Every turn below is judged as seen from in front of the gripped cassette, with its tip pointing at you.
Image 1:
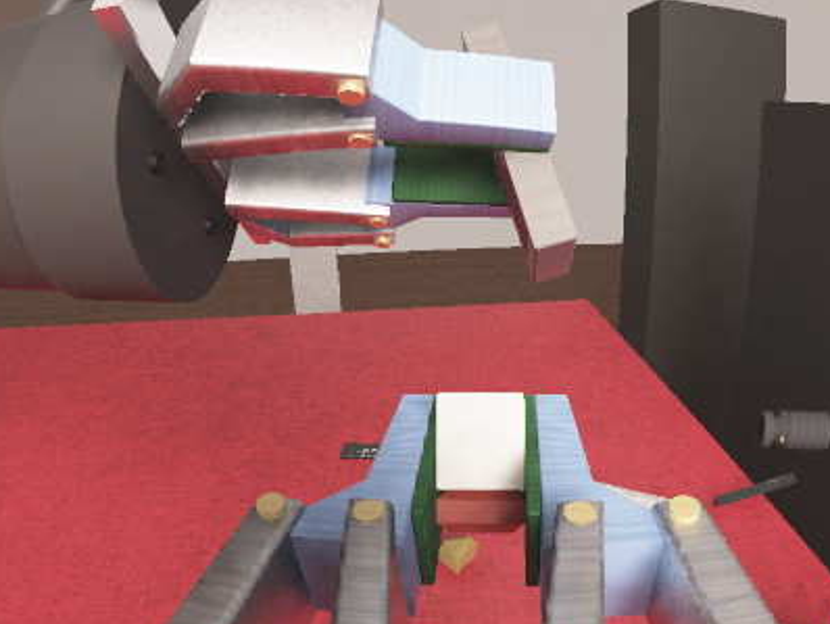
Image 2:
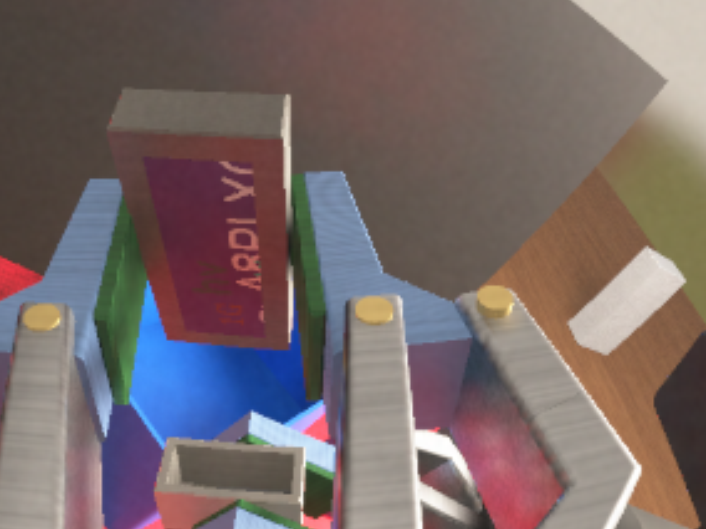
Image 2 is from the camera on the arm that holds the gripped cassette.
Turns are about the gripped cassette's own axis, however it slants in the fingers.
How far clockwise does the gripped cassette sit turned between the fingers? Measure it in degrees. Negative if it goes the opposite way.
-8
